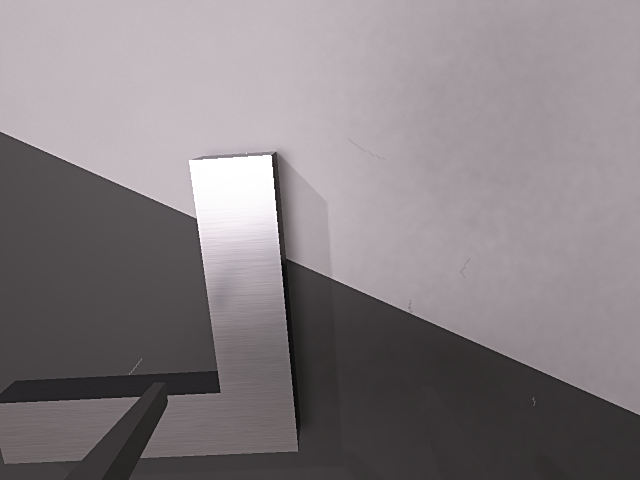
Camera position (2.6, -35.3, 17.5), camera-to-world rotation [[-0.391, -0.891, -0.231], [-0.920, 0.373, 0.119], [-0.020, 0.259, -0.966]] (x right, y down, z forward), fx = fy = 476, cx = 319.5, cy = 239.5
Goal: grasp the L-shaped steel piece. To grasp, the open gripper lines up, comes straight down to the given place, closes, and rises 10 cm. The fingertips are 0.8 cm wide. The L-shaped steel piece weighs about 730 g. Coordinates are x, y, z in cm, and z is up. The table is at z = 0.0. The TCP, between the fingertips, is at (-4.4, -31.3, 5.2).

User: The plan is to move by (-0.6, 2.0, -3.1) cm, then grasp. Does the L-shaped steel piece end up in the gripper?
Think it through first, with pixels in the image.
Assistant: Open fingertips: (154, 376) and (359, 379)
Their height above the table: 2.1 cm
Way in: clear.
Between the pads: nothing. They close 0.4 cm short of it.
Answer: No.
